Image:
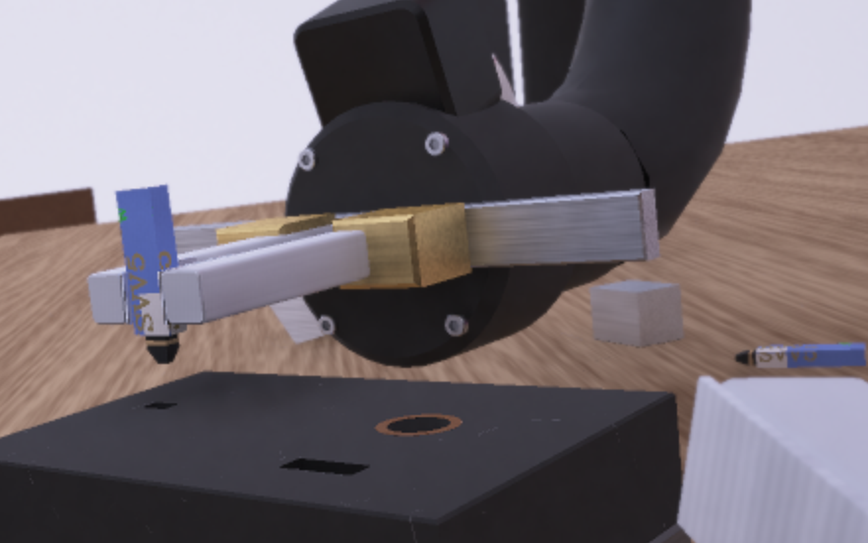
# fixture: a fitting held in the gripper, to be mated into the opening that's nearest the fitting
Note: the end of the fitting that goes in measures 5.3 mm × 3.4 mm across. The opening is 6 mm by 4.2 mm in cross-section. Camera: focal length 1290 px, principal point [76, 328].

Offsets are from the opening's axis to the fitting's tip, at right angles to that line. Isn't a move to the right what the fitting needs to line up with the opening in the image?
No
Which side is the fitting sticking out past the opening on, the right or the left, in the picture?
right
